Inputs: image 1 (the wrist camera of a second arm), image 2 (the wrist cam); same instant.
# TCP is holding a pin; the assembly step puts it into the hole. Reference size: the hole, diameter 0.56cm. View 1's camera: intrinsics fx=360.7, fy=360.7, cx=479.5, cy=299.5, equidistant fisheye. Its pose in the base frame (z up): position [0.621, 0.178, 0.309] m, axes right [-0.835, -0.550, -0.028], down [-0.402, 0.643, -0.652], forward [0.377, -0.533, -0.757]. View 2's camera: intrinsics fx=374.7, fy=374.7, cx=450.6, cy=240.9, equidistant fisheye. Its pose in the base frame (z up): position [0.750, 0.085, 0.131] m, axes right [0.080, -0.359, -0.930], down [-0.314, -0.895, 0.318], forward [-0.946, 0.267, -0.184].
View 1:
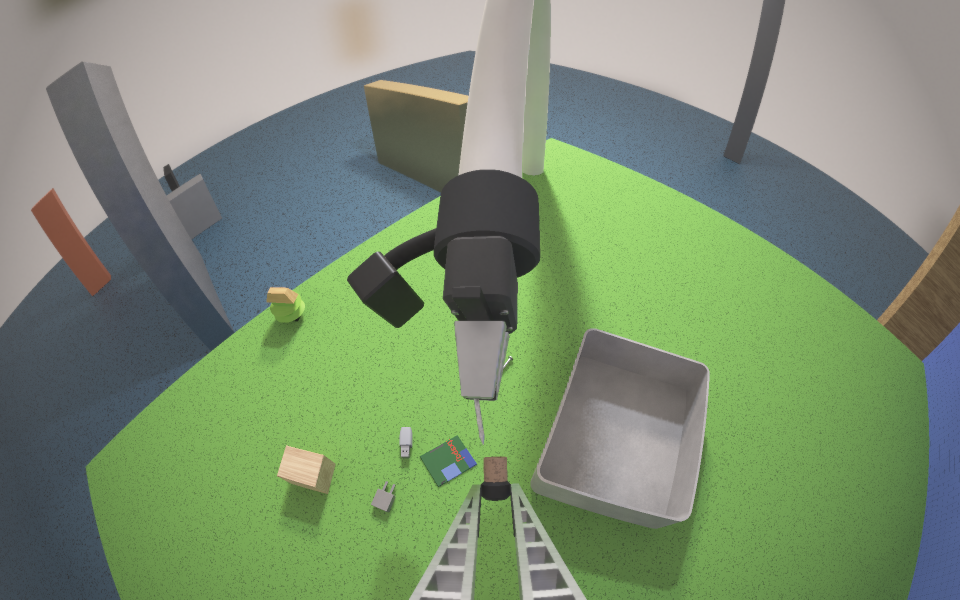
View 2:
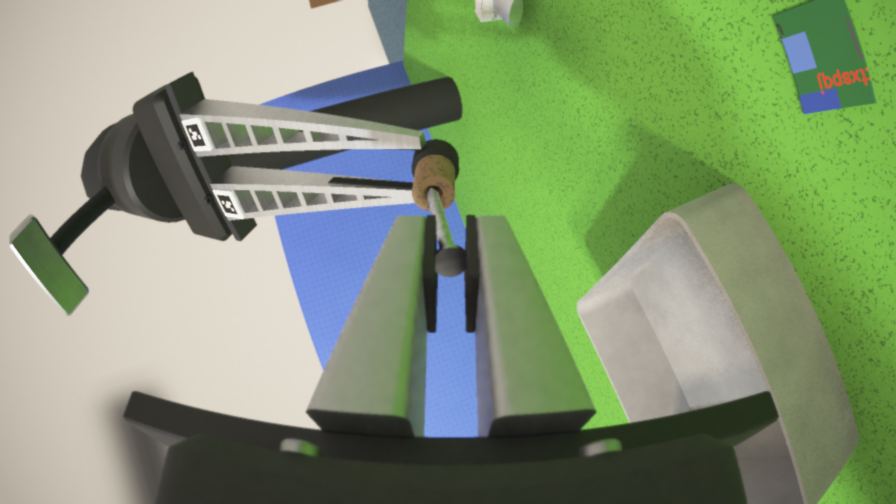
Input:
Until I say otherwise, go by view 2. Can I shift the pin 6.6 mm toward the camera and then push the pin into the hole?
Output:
Not yet. That move goes the wrong way. Tilt the pin's back end 8° left and 10° away from the camera, pivoting on its tip. Move the pin 6.6 mm away from the camera. Then slide it straight in.
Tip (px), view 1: (483,444)
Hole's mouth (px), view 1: (495,457)
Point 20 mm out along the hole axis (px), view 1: (494,422)
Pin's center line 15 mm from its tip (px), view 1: (479,419)
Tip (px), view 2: (431,188)
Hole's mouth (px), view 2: (433,194)
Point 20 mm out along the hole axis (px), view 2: (430,236)
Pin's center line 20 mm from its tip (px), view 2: (440,222)
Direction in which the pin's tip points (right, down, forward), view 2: [-0.15, -0.51, 0.85]
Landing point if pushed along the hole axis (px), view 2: (432,175)
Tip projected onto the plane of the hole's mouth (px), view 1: (483,457)
